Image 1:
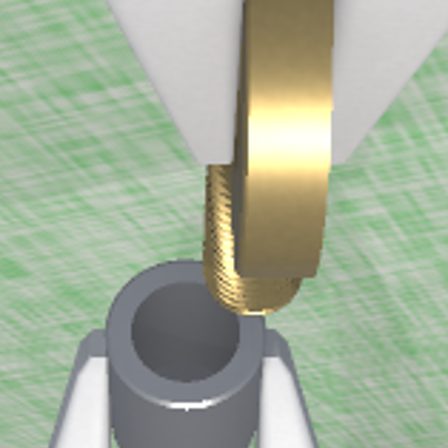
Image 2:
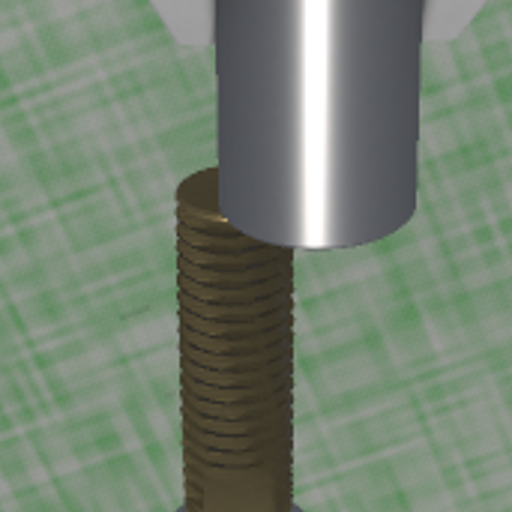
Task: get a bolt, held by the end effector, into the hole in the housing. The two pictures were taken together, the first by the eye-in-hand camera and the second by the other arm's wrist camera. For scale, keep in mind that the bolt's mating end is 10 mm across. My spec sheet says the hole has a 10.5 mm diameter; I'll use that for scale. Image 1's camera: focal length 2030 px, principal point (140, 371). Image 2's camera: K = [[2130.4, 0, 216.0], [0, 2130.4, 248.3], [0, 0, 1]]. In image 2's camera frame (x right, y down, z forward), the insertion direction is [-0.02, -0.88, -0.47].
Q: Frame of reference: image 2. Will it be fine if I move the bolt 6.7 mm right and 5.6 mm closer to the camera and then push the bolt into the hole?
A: Yes. It's already straight, so go ahead.
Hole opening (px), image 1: (185, 331)
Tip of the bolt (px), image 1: (253, 271)
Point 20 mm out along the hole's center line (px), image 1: (187, 246)
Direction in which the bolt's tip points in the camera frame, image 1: [0.01, 0.36, 0.93]
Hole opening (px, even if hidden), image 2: (317, 206)
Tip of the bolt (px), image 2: (234, 188)
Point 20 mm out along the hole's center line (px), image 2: (316, 419)
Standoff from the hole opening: 1.2 mm
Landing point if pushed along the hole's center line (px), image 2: (233, 175)
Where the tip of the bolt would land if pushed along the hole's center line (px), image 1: (252, 276)
